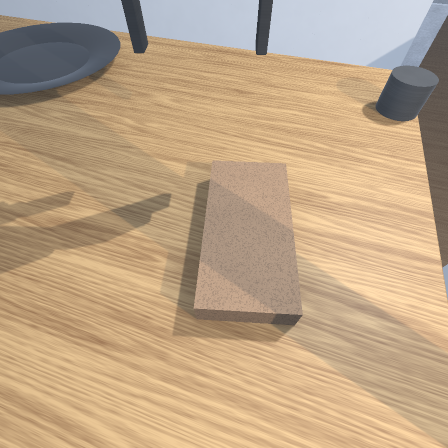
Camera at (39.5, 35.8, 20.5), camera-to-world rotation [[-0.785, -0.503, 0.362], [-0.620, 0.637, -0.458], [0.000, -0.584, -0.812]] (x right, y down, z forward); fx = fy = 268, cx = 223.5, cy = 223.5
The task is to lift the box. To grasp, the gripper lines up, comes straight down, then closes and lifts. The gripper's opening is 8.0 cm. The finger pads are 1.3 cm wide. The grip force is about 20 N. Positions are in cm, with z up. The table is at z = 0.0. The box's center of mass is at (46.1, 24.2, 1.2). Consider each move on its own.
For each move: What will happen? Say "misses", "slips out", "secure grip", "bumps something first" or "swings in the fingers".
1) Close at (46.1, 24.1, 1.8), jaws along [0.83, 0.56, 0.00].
secure grip
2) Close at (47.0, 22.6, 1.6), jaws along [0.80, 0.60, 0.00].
secure grip
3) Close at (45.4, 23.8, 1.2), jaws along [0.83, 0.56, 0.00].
bumps something first
